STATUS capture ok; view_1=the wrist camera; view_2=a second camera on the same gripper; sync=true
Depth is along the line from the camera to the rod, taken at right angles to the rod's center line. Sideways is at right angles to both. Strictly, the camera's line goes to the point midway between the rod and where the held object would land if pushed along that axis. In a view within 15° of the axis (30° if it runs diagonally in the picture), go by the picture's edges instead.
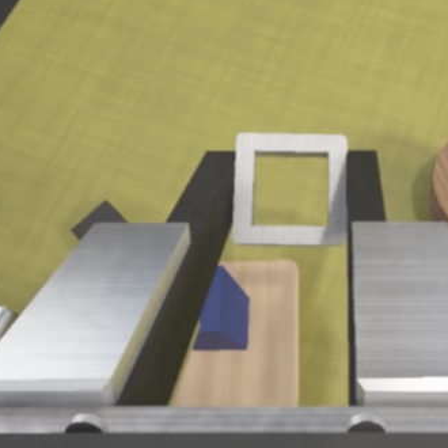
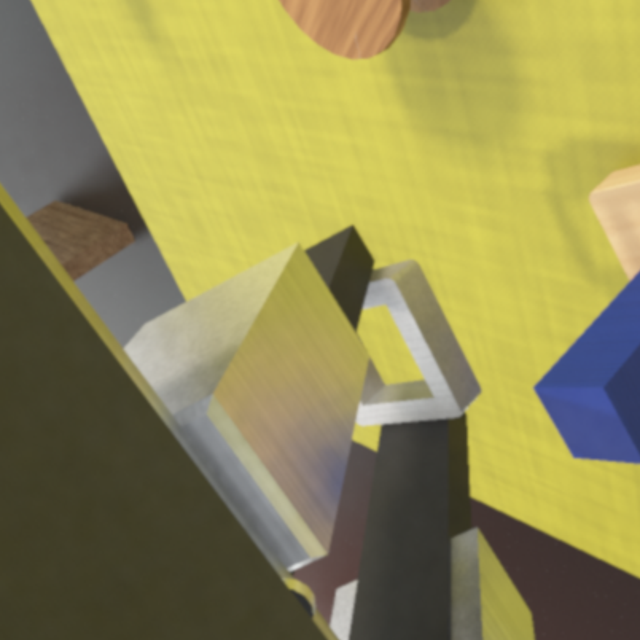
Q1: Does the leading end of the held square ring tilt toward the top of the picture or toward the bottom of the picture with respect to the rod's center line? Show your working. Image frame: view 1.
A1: Leading end at [291, 192]
10 mm back along its center line: [290, 186]
If it were straight, that would be at [288, 180]
The difference has a component of 6.4 px toward the bottom of the picture
At about 3.56 px/mm, that's 6.4 / 3.56 = 1.8 mm
Its back end leans asin(1.8 / 10) = 10° that way, so its leading end points toward the top of the picture
=> Up
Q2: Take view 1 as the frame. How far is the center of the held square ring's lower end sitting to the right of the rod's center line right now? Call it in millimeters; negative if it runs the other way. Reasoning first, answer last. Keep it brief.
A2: Leading end at [291, 192], rod at [187, 298]
Gap along the axis ≈ 9.5 mm
Pushed straight on, it lands at [294, 203]
Its miss has a component of 100.3 px to the right
Scale that way ≈ 3.5 px/mm
Offset = 100.3 / 3.5 = 28.7 mm
=> 28.7
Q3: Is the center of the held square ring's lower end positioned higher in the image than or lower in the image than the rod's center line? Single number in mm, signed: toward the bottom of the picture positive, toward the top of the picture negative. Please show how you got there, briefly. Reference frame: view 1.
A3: Leading end at [291, 192], rod at [187, 298]
Gap along the axis ≈ 9.5 mm
Pushed straight on, it lands at [294, 203]
Its miss has a component of 94.2 px toward the top of the picture
Scale that way ≈ 3.44 px/mm
Offset = 94.2 / 3.44 = 27.4 mm
=> -27.4
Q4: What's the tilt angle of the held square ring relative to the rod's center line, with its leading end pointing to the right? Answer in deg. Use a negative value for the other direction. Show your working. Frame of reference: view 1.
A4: Leading end at [291, 192]
10 mm back along its center line: [290, 186]
If it were straight, that would be at [288, 180]
The difference has a component of 3.1 px to the right
At about 3.79 px/mm, that's 3.1 / 3.79 = 0.8 mm
Its back end leans asin(0.8 / 10) = 5° that way, so its leading end points to the left
=> -5
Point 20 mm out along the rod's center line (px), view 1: [168, 283]
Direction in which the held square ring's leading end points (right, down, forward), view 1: [-0.07, 0.21, 0.98]
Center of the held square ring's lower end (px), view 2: [397, 337]
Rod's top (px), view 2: [587, 425]
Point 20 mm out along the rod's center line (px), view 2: [527, 497]
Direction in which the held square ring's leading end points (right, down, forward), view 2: [0.54, -0.50, 0.68]
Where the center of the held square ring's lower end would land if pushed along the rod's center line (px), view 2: [427, 309]
